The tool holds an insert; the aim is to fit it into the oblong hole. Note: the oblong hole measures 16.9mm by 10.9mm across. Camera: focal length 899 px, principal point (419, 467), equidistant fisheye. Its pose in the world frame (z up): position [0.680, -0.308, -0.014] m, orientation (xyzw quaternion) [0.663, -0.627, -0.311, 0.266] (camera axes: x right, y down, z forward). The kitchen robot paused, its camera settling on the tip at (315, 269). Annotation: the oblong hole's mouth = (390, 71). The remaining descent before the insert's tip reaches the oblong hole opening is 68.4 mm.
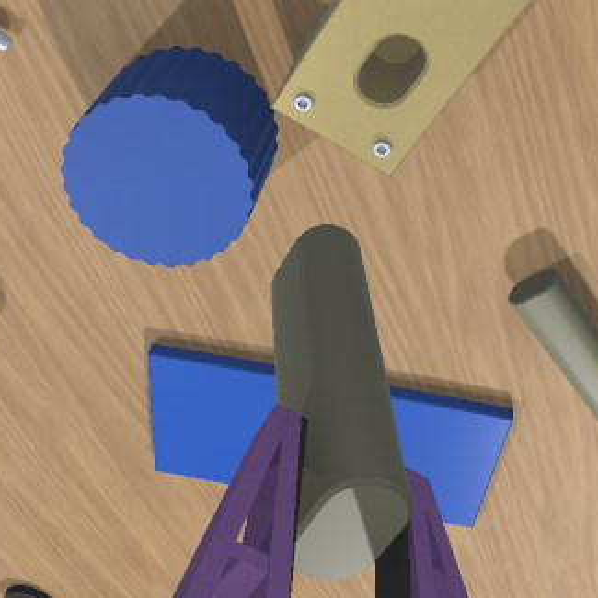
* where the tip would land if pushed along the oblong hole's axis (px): (372, 81)

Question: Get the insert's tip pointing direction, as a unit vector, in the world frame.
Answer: [-0.07, 0.23, -0.97]

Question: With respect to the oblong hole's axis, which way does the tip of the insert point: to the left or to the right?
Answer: left

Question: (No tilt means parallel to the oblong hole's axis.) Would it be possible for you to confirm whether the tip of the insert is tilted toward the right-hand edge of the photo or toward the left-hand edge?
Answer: It is tilted toward the left-hand edge.

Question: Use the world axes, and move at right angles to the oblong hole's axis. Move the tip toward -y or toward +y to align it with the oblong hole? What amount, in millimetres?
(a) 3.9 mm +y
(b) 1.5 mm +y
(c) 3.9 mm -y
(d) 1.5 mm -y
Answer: c

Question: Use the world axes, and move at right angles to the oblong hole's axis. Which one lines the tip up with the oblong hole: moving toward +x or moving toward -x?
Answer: +x

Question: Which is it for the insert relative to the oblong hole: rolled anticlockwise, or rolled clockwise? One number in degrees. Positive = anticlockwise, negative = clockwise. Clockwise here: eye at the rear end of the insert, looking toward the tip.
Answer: 0

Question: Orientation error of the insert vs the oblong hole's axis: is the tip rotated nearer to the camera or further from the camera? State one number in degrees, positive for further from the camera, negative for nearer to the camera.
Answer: 8

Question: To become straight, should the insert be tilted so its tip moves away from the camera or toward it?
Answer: It should be tilted so its tip moves toward the camera.

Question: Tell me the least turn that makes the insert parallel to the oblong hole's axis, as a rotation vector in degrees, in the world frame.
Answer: [-13, -4, 0]

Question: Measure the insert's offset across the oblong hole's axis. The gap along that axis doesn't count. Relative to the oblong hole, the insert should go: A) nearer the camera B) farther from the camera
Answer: A

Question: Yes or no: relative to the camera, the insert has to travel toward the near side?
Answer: Yes
